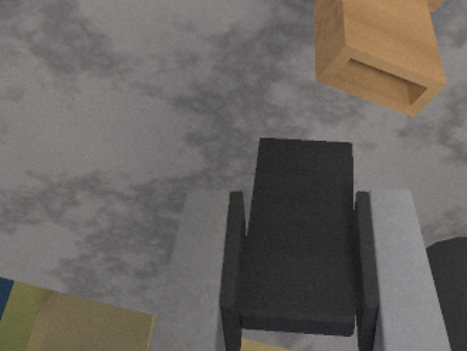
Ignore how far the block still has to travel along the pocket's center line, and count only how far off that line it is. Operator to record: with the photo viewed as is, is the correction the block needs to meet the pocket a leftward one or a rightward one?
Rightward
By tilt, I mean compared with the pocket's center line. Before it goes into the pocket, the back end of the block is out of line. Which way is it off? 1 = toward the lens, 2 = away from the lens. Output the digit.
1
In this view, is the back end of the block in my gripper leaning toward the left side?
Yes
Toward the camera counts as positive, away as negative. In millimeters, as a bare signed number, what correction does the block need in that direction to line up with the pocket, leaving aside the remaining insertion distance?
1
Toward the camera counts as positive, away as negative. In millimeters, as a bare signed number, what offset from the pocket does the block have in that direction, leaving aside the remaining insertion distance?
-1
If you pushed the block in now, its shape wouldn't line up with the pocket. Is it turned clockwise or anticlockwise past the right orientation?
It's turned anticlockwise past it.
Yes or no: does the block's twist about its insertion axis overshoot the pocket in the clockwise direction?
No
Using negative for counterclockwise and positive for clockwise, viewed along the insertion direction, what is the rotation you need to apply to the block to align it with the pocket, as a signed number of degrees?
+29°
